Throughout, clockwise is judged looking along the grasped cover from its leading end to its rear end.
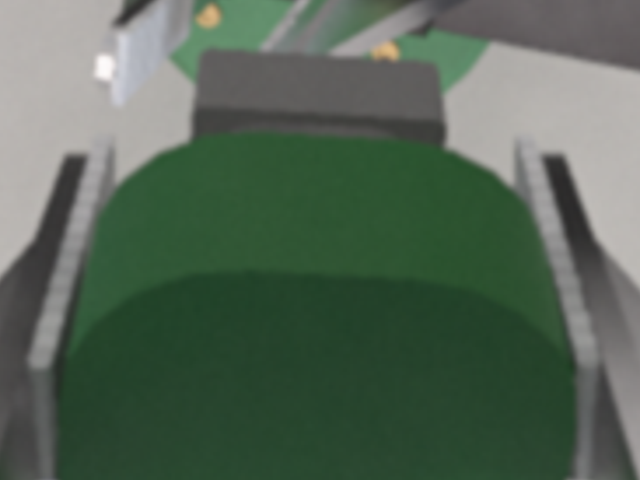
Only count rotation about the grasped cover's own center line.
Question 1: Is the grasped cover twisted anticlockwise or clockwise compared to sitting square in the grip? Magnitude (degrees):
Anticlockwise, 4.0°
